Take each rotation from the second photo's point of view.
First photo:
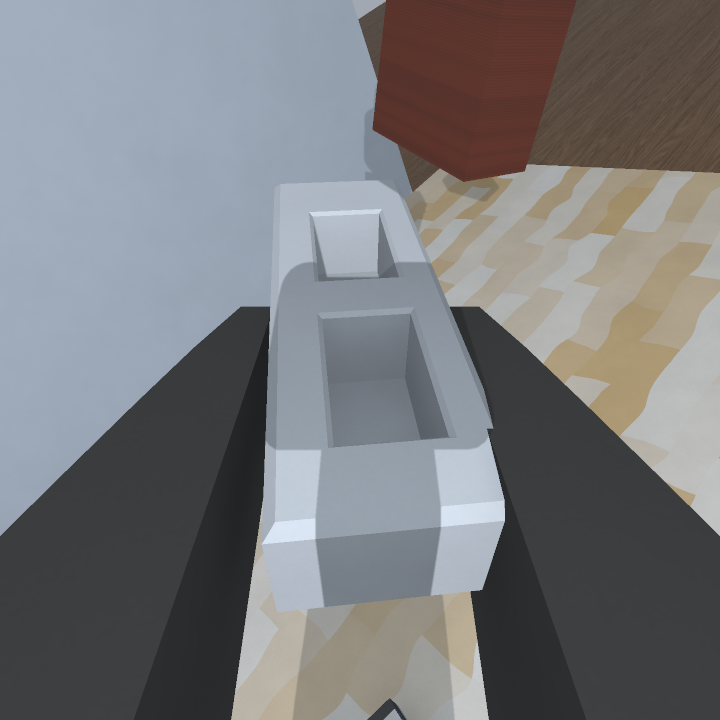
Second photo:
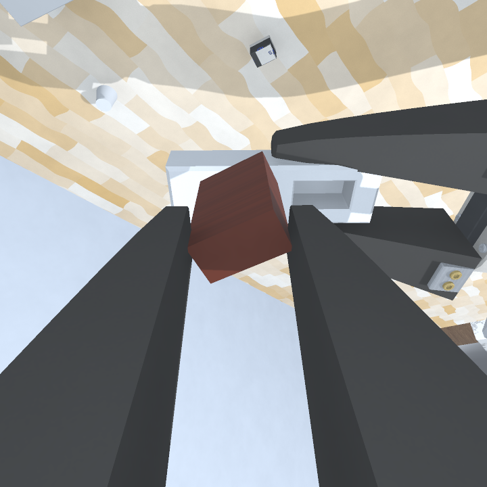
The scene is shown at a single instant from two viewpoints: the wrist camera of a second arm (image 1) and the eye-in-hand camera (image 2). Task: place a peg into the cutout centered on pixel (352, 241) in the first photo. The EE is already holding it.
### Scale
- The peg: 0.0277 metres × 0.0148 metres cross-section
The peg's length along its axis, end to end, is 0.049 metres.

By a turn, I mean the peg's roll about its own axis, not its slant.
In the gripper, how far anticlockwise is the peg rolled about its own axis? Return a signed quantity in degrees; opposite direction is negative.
26

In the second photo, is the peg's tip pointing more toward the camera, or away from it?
Away

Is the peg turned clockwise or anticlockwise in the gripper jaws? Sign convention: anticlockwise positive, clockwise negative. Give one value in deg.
26
